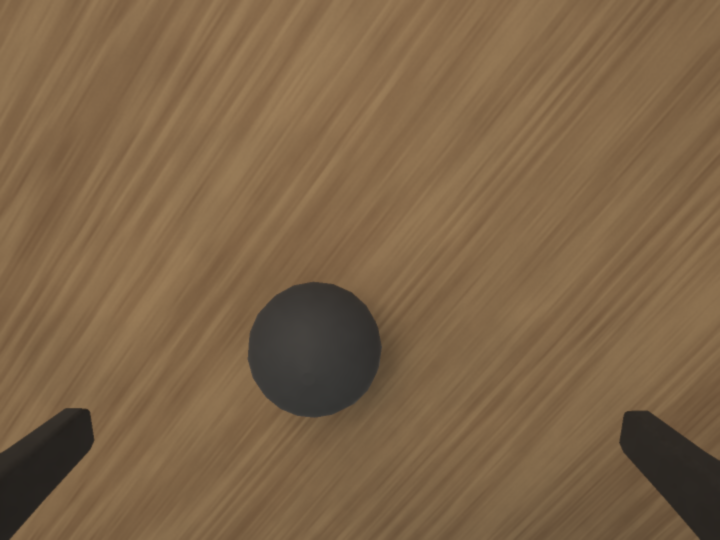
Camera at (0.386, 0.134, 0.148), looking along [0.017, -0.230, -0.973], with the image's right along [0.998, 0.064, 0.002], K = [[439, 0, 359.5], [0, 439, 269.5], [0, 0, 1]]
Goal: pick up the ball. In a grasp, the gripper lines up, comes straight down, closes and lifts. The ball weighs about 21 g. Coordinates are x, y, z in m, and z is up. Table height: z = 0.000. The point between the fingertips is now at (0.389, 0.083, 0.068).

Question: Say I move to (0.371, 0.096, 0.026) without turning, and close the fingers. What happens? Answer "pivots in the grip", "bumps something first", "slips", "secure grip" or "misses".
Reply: slips

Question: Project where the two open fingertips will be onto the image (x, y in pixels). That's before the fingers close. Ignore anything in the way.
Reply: (111, 297) and (483, 299)

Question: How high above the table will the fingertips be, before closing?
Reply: 0.026 m
